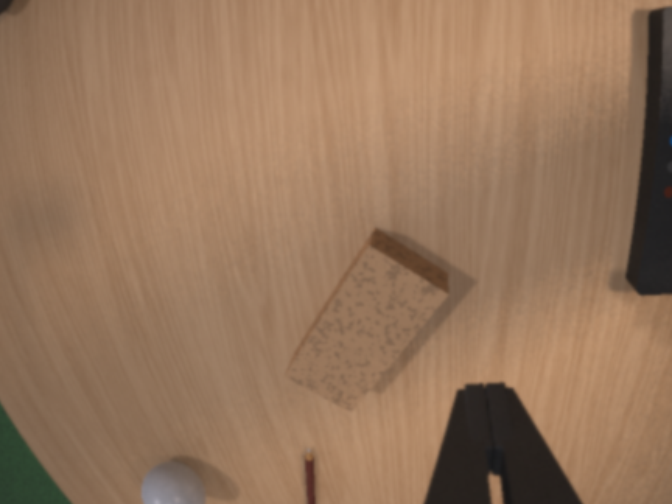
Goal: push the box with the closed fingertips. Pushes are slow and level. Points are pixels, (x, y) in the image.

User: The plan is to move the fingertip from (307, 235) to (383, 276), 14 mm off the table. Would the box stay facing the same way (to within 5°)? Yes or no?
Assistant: No
